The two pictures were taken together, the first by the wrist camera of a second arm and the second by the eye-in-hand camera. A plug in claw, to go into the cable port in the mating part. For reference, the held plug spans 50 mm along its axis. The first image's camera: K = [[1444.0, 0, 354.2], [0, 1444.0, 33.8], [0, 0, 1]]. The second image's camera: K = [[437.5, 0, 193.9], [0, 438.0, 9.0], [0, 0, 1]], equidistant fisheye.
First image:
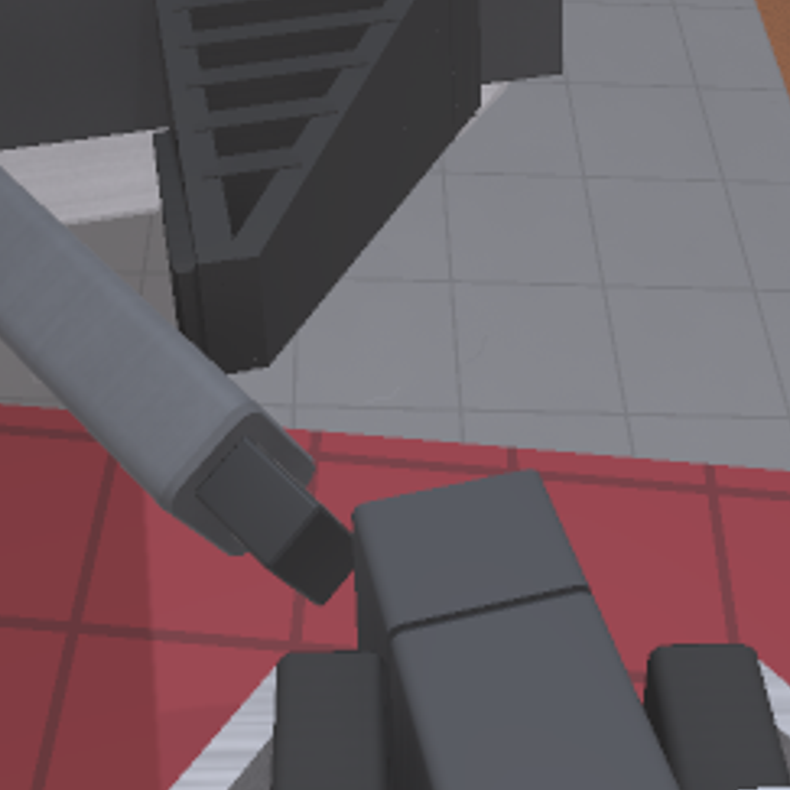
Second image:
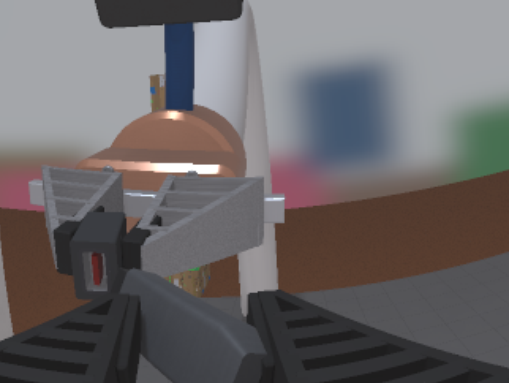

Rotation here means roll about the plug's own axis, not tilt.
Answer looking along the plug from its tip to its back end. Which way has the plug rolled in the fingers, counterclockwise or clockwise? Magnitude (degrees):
24 degrees counterclockwise
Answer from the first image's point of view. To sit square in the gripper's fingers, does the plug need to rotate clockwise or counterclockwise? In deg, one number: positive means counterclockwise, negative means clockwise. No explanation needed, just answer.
-24
